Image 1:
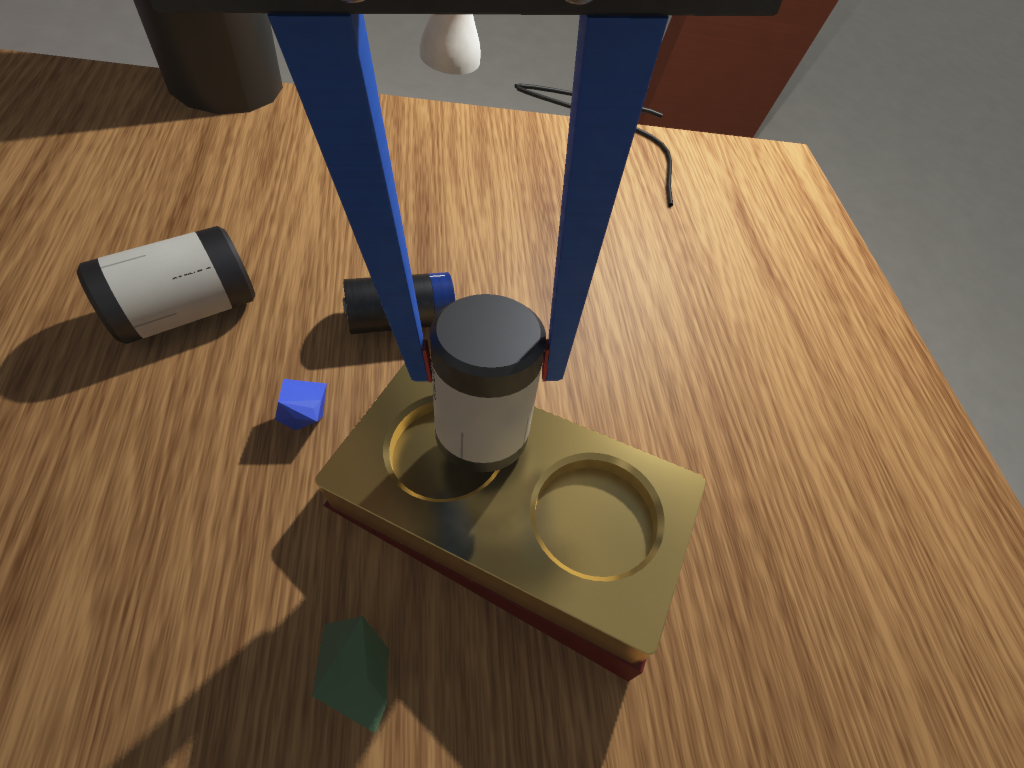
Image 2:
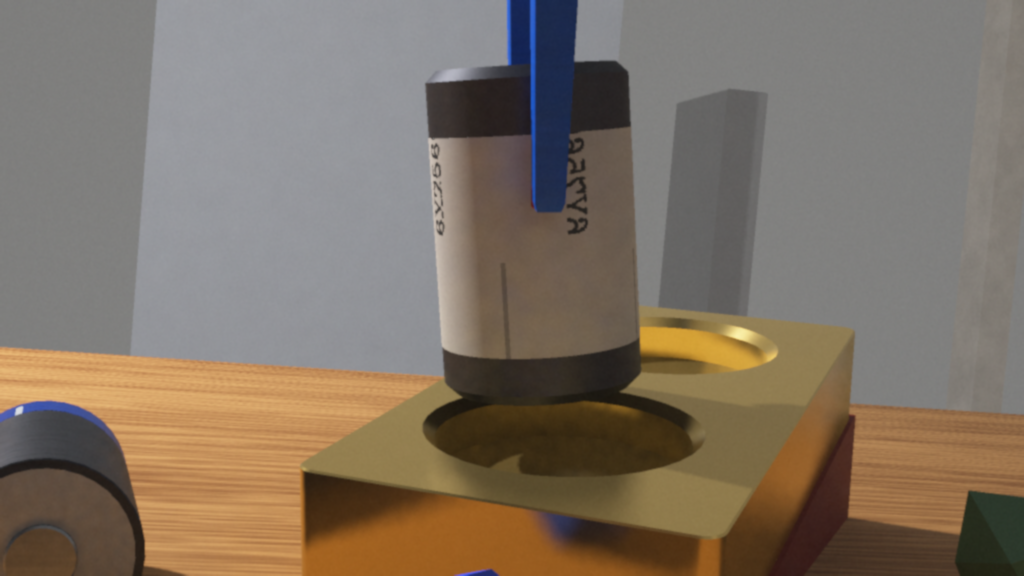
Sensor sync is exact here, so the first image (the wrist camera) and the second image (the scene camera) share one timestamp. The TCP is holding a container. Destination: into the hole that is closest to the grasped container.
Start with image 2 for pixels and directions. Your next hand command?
Swing the container's rear end 4 degrees right and 4 degrees toward the camera, pivoting on its leading end. Shift the container 4 mm right and 14 mm toward the camera. Then slide it straight in.
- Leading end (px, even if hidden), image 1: (481, 434)
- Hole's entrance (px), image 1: (445, 443)
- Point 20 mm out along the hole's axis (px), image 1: (440, 416)
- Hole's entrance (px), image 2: (563, 427)
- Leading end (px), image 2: (543, 384)
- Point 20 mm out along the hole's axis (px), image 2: (566, 313)
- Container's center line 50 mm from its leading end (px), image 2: (528, 107)
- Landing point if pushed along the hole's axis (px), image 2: (542, 402)
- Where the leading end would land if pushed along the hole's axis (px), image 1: (482, 438)
